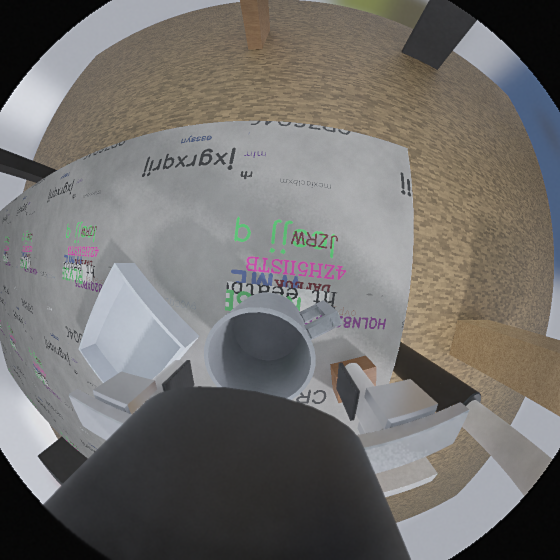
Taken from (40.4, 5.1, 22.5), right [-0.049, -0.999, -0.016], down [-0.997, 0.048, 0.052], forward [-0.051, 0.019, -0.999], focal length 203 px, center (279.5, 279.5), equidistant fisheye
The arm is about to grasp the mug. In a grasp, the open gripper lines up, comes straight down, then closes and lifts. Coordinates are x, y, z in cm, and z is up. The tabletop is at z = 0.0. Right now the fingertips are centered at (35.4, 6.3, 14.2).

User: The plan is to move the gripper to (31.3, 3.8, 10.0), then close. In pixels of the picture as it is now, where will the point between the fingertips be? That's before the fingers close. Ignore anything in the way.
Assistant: (307, 394)

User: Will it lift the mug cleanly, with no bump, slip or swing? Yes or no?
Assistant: No

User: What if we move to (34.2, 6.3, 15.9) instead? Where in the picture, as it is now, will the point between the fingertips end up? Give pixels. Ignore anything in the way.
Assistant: (261, 421)

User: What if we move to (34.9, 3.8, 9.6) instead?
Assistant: (305, 349)

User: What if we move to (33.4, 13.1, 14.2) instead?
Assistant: (152, 397)

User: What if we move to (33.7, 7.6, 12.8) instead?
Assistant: (243, 390)

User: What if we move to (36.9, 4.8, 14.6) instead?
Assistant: (295, 352)

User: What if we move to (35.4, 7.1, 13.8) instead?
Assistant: (247, 374)

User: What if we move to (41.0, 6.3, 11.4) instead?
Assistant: (261, 258)

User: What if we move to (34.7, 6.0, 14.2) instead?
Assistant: (270, 391)
